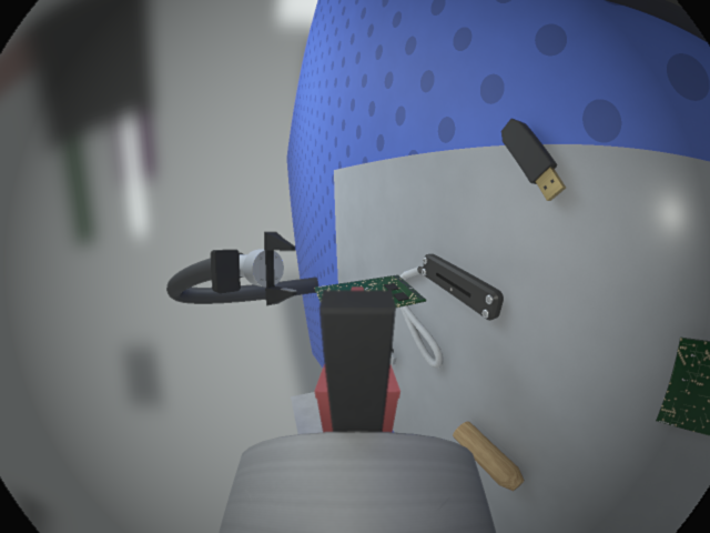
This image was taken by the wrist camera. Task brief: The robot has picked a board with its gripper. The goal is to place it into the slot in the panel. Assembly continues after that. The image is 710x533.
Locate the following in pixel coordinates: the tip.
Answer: (411,286)

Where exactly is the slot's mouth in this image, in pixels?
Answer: (452,284)

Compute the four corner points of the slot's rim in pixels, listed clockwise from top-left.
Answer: (436,272), (471,293), (470,298), (435,275)

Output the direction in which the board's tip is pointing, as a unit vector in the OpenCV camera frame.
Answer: [0.95, -0.13, 0.29]

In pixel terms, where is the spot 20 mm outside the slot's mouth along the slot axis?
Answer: (430,288)

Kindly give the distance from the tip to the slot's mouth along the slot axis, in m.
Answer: 0.034

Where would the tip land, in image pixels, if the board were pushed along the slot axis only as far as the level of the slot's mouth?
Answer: (450,279)

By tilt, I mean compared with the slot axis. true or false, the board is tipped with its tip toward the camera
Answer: true

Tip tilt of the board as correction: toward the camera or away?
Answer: As correction, the tip should be tilted 2° away from the camera.

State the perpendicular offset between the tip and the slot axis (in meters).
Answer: 0.004
